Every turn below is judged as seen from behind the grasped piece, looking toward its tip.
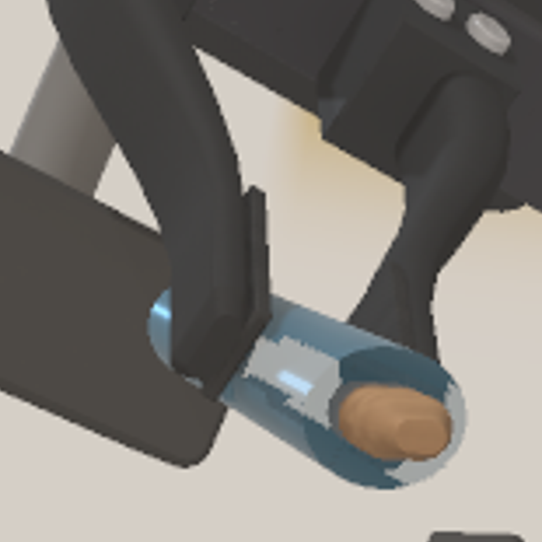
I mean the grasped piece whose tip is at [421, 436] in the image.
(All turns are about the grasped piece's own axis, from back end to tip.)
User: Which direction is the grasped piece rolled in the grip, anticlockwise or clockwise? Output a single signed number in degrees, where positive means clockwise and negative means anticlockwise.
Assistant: 21
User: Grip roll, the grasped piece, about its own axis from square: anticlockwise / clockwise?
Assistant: Clockwise
